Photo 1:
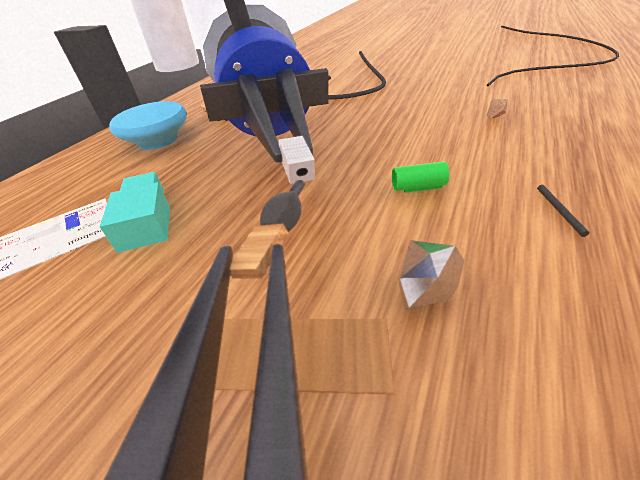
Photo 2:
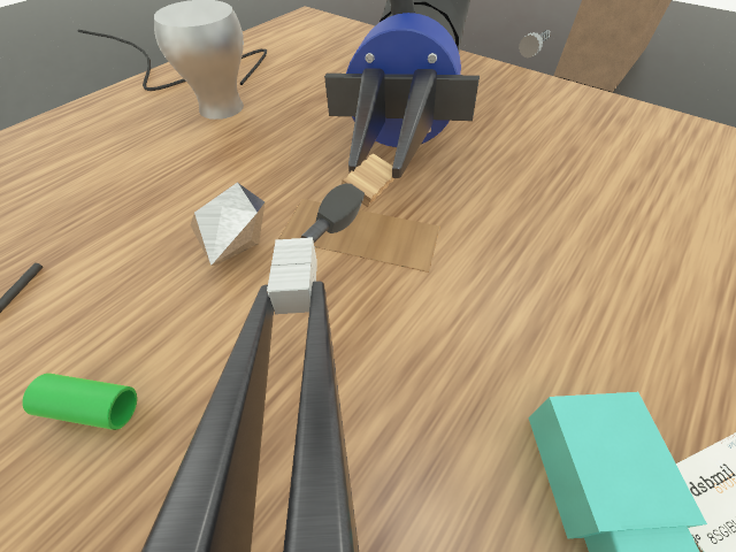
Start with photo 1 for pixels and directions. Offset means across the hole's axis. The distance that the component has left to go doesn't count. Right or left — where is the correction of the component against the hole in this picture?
Right
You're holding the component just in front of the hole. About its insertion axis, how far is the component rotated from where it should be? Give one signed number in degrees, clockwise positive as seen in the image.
-21°
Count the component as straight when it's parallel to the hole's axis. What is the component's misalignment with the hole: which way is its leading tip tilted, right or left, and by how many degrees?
Right, 33 degrees
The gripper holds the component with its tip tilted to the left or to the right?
The tip is tilted to the right.
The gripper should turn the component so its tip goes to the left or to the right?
So the tip goes to the left.
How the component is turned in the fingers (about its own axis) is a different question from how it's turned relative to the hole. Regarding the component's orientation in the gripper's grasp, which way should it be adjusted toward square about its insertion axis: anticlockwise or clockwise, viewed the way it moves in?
Clockwise
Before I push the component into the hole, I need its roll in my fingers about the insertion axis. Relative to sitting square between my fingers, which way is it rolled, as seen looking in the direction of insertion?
Counterclockwise
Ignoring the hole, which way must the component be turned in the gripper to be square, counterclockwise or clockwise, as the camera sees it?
It must be turned clockwise in the gripper.
